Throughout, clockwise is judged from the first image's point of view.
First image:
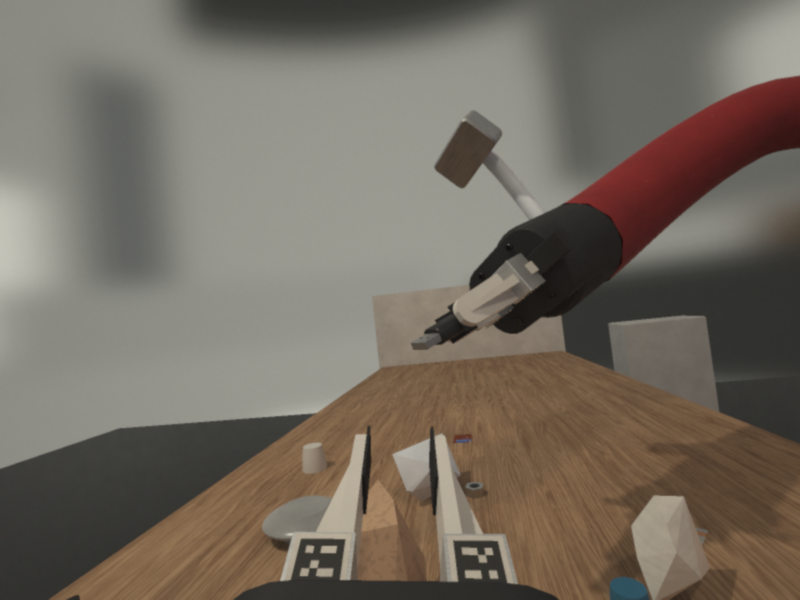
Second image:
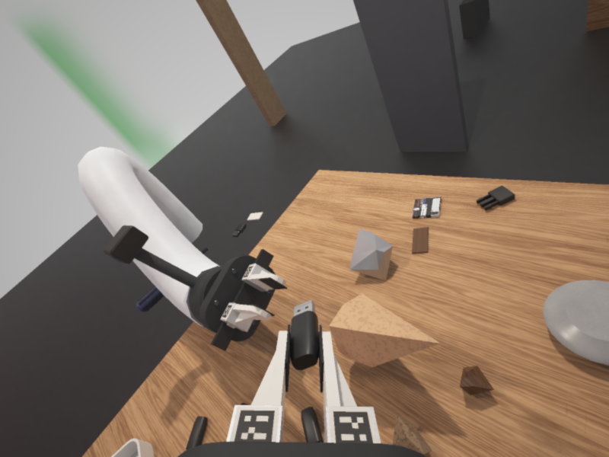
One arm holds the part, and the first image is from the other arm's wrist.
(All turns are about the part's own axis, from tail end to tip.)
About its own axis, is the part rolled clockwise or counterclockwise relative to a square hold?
Clockwise
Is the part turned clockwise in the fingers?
Yes
